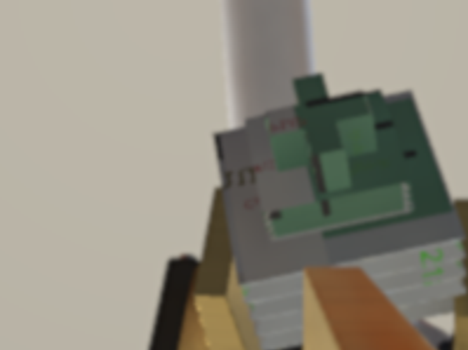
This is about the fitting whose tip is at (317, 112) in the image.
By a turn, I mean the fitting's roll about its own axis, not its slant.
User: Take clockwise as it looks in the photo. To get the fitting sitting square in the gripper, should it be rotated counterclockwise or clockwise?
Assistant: Clockwise
